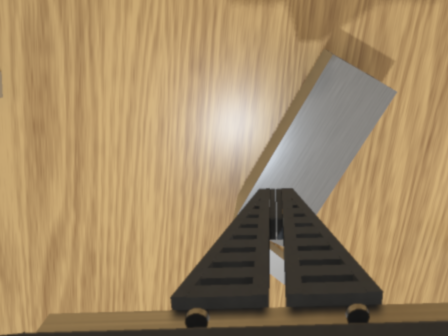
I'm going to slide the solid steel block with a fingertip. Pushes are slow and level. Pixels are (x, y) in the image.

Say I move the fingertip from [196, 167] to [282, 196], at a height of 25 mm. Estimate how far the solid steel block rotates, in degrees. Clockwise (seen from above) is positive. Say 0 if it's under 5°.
-24
